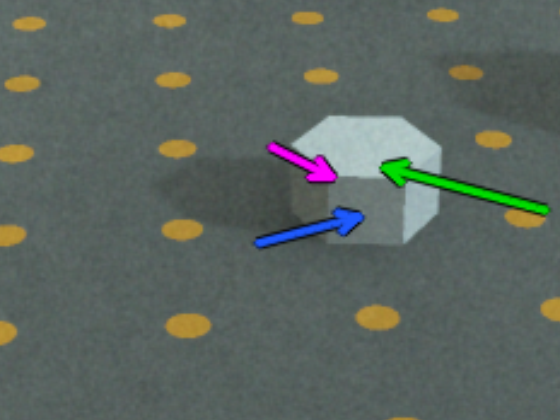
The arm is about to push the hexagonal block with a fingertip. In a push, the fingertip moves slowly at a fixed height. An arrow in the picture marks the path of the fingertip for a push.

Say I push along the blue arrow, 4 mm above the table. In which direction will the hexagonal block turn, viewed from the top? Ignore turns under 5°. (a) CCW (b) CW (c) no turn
a

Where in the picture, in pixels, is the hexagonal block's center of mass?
(365, 179)

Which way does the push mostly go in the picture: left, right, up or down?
right

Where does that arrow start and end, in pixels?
From (258, 243) to (358, 217)
